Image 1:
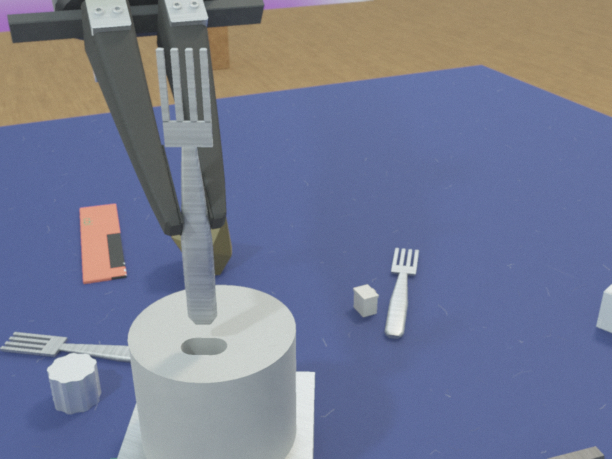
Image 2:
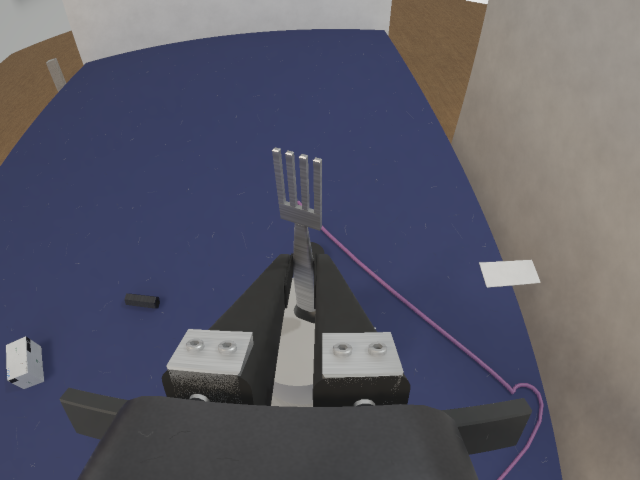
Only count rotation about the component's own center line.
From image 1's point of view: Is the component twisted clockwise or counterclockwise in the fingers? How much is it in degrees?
clockwise, 22 degrees
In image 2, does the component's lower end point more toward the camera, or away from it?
away
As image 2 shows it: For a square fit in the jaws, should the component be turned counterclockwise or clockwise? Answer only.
counterclockwise
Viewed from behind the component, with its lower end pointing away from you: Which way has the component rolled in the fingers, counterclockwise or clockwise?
clockwise
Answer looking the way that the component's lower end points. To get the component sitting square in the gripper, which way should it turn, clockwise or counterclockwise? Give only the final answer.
counterclockwise
